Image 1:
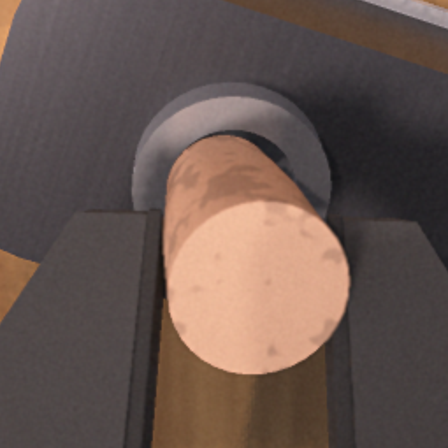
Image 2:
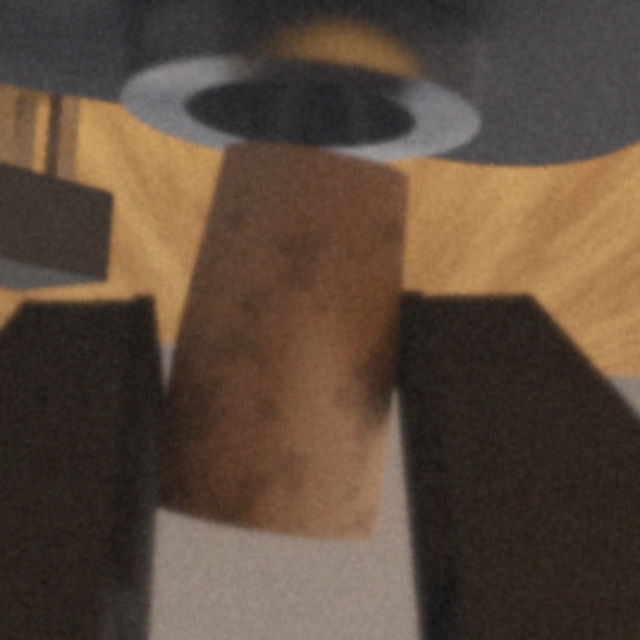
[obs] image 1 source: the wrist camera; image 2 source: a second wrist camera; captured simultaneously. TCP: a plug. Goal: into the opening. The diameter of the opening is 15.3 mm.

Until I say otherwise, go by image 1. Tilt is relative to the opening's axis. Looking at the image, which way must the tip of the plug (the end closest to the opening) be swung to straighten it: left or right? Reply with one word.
right
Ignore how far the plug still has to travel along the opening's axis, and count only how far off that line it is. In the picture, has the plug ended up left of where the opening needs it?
Yes
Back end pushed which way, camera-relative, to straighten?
Away from the camera.
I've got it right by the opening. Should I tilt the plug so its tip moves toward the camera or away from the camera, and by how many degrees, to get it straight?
Tip toward the camera, 6°
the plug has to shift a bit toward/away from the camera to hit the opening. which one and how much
away, 1.7 mm
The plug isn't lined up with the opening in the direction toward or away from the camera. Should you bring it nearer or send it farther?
Farther
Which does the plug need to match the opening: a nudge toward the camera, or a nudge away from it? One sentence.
It needs a nudge away from the camera.
